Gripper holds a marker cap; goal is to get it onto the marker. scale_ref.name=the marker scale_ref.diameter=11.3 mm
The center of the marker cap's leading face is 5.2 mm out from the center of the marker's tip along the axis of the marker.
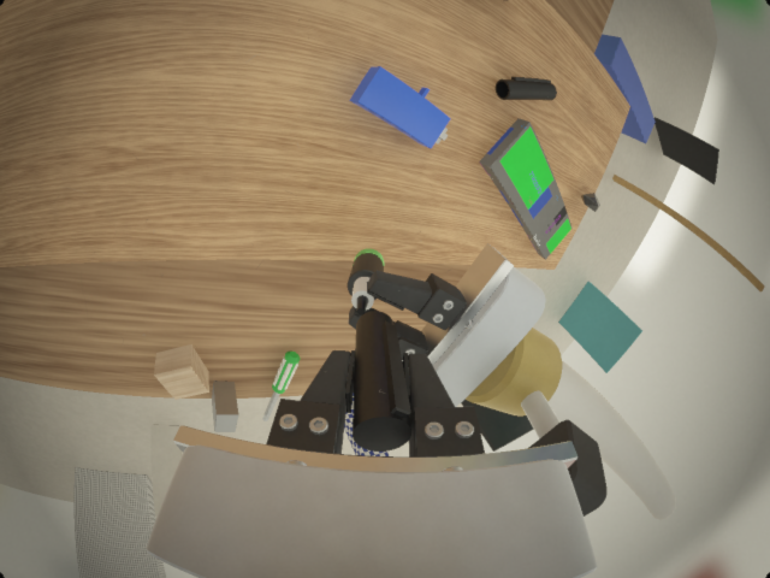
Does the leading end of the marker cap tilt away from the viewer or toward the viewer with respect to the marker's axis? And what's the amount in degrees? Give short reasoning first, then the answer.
If it were straight, the marker cap would be seen about 32° from end-on
It's seen about 32° from end-on
Its rear end leans 32 - 32 = 0°
Answer: 0°
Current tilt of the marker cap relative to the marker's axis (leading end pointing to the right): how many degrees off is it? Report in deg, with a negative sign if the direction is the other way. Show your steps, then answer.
Leading end at (375, 327)
50 mm back along its center line: (381, 420)
If it were straight, that would be at (368, 421)
The difference has a component of 12.1 px to the right
At about 3.57 px/mm, that's 12.1 / 3.57 = 3.4 mm
Its rear end leans asin(3.4 / 50) = 4° that way, so its leading end points to the left
Answer: -4
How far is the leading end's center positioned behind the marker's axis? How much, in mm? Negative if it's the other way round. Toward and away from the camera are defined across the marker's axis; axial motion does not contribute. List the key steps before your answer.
Leading end at (375, 327), marker at (360, 311)
Gap along the axis ≈ 5.2 mm
Pushed straight on, it lands at (375, 320)
Its miss has a component of 7.4 px away from the viewer
Scale that way ≈ 2.01 px/mm
Offset = 7.4 / 2.01 = 3.7 mm
Answer: 3.7
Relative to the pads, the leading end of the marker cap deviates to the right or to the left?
left
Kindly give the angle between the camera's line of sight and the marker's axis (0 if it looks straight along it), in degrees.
30
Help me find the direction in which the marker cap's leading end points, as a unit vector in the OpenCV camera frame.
[-0.06, -0.41, 0.91]
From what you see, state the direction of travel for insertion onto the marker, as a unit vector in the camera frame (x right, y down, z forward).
[0.01, -0.42, 0.91]
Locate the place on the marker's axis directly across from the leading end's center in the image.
(359, 317)
